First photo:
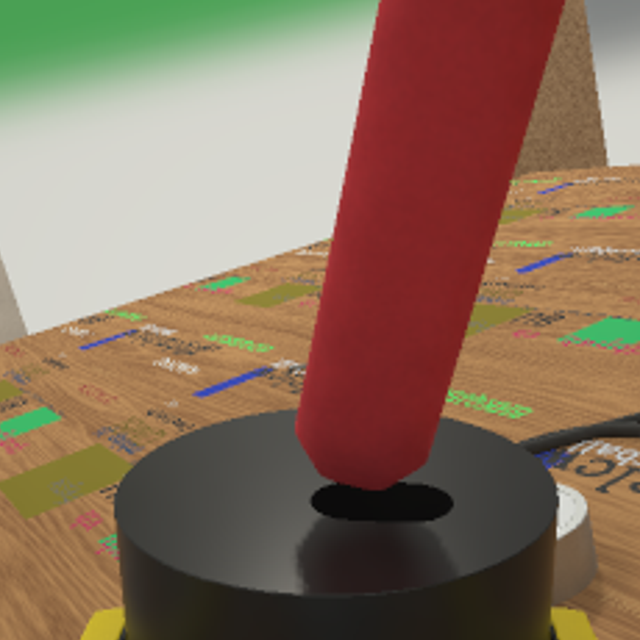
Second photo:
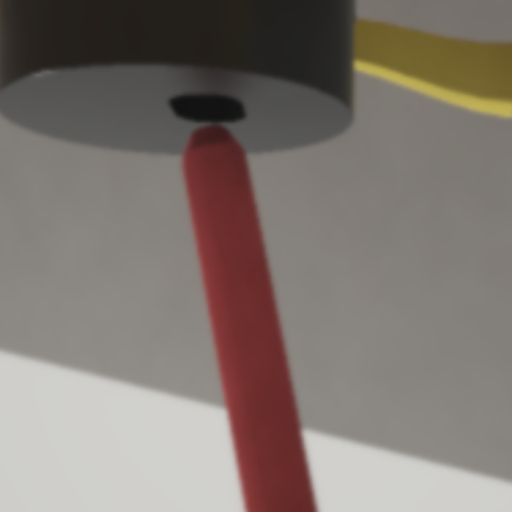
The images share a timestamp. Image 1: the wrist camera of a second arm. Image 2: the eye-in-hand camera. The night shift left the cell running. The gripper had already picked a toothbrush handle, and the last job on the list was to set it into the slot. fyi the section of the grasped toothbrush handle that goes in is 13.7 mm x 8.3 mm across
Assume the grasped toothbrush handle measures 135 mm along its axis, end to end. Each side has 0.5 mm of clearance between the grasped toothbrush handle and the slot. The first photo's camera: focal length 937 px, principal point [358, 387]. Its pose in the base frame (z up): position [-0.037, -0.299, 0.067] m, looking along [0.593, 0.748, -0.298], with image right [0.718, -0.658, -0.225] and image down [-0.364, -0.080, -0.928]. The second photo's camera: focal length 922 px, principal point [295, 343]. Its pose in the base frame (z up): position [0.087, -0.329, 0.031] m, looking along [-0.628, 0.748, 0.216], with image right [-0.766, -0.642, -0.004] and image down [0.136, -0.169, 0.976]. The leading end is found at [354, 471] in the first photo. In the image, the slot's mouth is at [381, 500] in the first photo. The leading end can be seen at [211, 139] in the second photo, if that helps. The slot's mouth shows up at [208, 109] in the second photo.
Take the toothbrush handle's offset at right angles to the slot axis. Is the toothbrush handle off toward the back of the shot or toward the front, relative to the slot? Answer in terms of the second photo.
Toward the back
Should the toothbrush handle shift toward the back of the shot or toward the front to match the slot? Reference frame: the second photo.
Toward the front
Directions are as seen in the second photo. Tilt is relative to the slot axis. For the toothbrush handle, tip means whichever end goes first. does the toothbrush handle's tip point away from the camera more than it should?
yes
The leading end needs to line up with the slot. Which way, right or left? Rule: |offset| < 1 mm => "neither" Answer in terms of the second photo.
neither
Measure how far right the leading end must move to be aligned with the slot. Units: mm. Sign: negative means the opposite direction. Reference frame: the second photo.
-0.4
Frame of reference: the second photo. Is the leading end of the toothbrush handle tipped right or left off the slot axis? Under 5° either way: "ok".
left
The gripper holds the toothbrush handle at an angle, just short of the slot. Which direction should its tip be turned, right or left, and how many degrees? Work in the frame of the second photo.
Right, 11 degrees
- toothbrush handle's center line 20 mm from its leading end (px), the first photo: [396, 299]
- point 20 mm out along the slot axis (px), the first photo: [382, 312]
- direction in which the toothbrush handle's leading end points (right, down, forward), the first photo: [-0.20, 0.83, 0.53]
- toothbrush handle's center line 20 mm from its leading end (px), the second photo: [238, 282]
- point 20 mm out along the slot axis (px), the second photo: [205, 265]
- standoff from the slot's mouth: 3.3 mm
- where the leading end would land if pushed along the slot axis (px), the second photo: [211, 114]
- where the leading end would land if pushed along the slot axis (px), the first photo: [354, 500]
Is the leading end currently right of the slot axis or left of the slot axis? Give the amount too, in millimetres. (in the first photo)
left, 2.8 mm
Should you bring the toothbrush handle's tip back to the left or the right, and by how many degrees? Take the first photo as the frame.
The right, 12°
